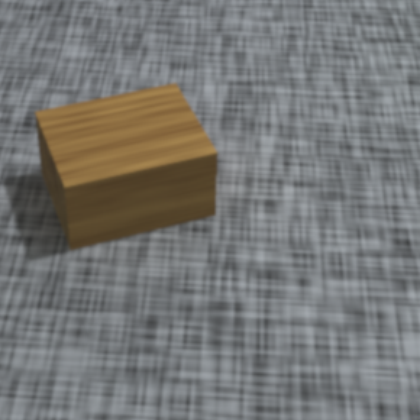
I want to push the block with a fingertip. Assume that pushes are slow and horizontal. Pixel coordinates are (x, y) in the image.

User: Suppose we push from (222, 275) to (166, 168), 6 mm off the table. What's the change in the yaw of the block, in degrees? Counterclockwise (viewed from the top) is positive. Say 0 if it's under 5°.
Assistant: 41

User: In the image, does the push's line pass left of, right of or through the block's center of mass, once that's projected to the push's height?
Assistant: Right of it

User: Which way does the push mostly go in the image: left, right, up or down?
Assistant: up
